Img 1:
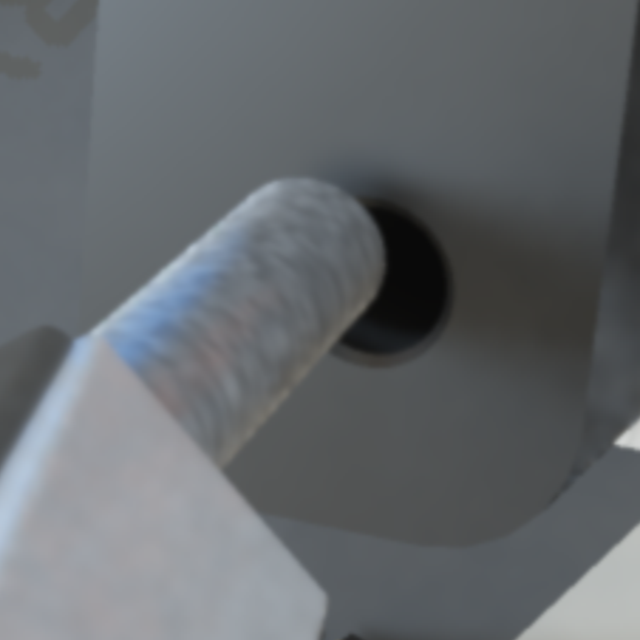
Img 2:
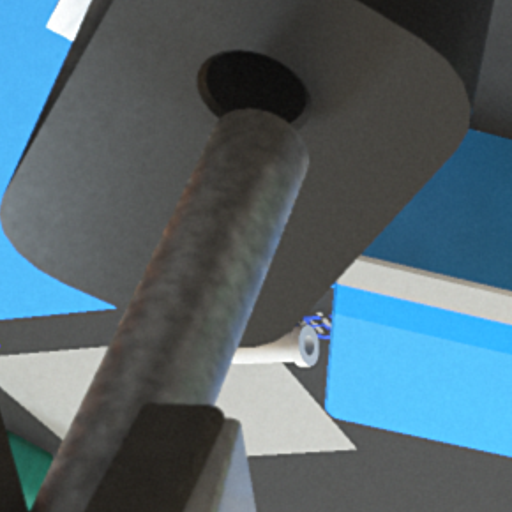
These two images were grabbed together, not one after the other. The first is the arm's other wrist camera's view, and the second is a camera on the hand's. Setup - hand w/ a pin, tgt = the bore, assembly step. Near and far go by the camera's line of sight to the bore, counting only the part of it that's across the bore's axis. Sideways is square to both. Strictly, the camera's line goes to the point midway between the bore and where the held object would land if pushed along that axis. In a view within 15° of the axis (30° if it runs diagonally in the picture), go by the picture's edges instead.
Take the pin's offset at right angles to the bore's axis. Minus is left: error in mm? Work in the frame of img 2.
2.3 mm
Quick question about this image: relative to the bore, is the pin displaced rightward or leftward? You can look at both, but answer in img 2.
It's displaced rightward.
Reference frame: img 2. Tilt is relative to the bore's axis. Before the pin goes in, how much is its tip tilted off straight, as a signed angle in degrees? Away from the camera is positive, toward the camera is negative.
+7°
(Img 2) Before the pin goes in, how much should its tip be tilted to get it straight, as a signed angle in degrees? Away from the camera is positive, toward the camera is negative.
-7°
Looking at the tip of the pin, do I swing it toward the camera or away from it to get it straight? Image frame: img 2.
Toward
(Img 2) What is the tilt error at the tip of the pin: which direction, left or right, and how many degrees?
Right, 4°
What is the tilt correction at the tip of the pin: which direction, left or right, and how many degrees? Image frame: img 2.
Left, 4°
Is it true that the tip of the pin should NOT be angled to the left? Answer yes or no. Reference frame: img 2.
no
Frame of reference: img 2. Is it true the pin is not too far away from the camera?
No
